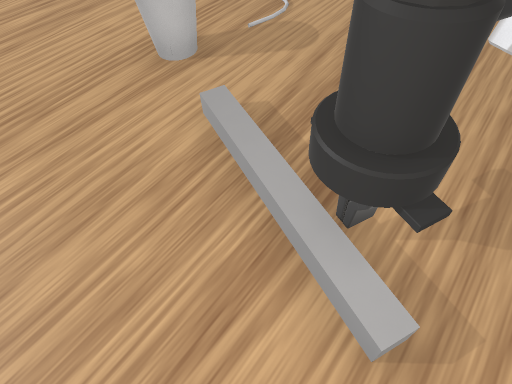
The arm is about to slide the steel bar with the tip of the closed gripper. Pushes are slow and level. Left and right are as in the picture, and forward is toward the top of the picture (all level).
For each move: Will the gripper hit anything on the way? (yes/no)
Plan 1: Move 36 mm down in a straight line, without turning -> yes
